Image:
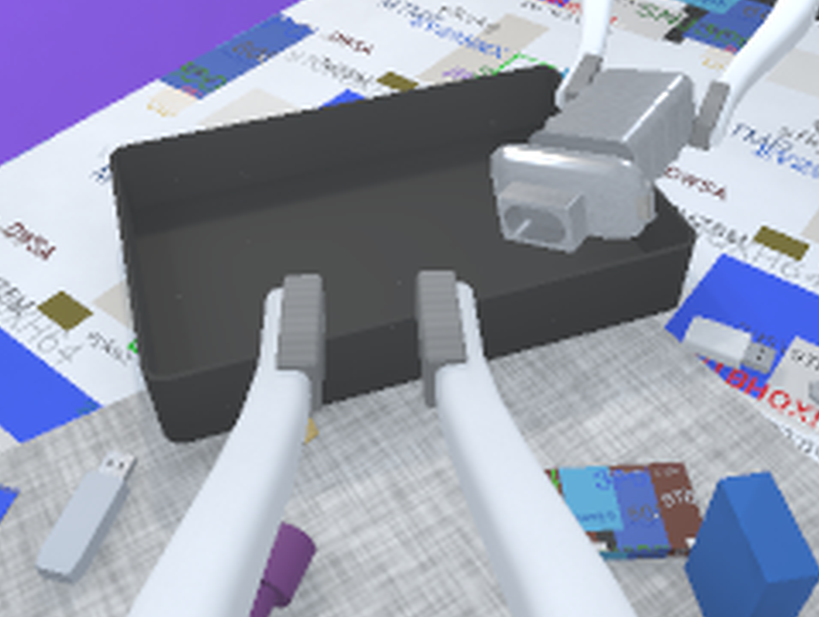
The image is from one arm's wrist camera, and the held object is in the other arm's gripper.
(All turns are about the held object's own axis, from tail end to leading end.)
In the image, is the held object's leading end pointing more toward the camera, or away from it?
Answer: toward
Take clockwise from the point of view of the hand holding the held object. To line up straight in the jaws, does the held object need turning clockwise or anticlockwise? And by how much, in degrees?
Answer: anticlockwise, 14°
